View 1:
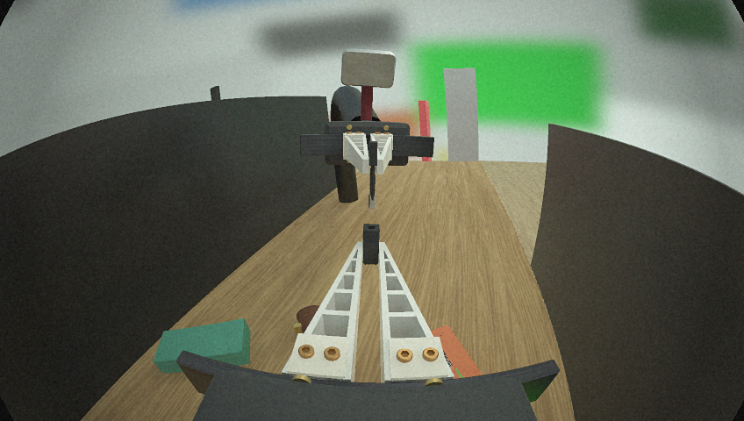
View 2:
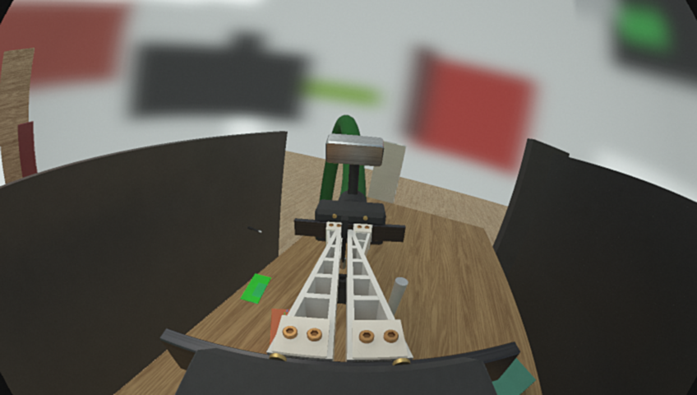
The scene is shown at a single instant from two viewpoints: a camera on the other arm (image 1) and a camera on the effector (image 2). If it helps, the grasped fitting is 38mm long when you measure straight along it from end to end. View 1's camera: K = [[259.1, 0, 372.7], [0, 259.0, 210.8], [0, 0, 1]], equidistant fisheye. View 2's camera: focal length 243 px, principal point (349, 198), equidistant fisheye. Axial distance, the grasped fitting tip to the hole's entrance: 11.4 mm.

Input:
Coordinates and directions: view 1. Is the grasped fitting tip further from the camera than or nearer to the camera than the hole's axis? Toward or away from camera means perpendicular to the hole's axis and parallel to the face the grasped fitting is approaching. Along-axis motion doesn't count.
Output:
further
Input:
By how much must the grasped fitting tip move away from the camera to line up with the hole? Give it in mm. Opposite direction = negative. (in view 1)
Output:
-2.9
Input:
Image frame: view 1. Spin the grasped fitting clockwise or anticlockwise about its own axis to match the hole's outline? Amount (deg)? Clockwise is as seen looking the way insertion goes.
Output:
Hard to tell from this view: probably between 36° clockwise and 27° anticlockwise. A closer look or another angle would help.
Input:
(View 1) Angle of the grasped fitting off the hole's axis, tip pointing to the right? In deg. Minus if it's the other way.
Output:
0
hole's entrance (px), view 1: (371, 227)
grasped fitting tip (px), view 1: (371, 207)
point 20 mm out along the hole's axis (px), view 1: (372, 194)
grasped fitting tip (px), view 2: (342, 267)
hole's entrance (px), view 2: (342, 277)
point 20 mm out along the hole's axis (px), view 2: (343, 255)
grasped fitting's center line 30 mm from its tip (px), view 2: (344, 229)
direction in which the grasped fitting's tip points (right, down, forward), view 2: [-0.05, 0.94, 0.33]
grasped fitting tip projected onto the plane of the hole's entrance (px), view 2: (342, 280)
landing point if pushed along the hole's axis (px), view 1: (371, 225)
